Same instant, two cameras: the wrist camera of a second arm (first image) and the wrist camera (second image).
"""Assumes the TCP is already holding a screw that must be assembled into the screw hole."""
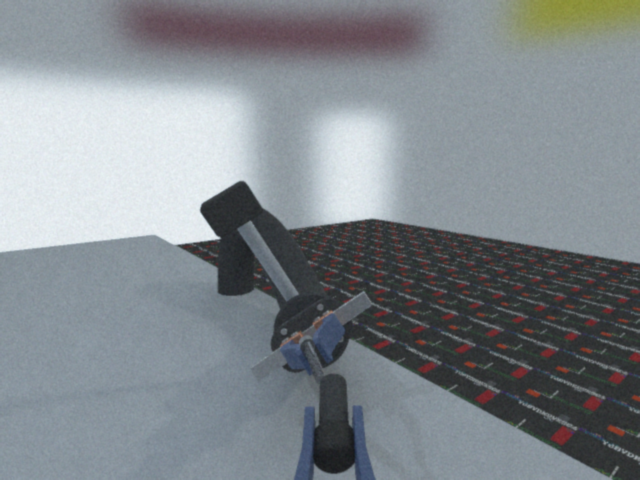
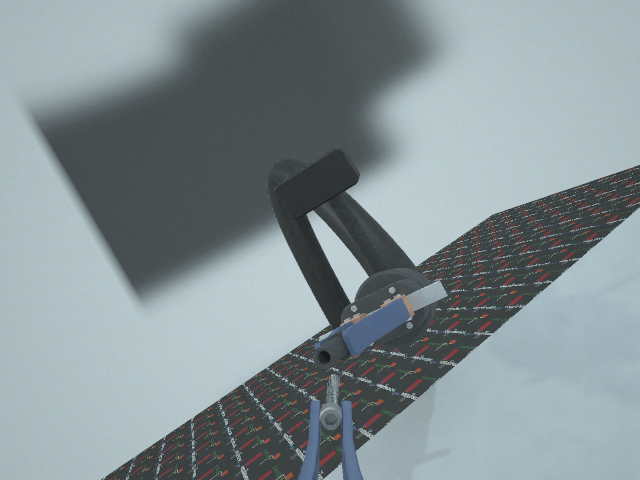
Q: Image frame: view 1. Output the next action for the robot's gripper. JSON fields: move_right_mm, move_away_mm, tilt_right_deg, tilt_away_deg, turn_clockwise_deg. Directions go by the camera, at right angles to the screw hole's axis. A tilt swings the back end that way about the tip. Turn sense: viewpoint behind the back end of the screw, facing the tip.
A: {"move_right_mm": 5.1, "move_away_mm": -9.1, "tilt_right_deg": 14, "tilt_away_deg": -11, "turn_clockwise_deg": 0}
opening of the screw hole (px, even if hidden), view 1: (333, 383)
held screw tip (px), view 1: (321, 379)
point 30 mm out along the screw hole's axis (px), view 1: (332, 336)
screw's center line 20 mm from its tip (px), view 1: (312, 357)
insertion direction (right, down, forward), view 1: [0.01, 0.41, -0.91]
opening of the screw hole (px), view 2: (323, 358)
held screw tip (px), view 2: (333, 379)
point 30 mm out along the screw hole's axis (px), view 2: (297, 377)
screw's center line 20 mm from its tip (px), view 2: (332, 399)
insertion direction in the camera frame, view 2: [0.32, 0.02, 0.95]
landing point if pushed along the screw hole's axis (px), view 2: (341, 372)
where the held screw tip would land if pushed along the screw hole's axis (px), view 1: (320, 399)
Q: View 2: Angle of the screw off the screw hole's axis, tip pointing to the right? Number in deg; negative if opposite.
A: -17
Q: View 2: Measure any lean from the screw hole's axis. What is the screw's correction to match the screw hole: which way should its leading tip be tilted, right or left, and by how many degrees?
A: Right, 17 degrees
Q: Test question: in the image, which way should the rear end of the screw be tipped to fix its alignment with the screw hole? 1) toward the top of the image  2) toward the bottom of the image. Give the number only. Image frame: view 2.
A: 1
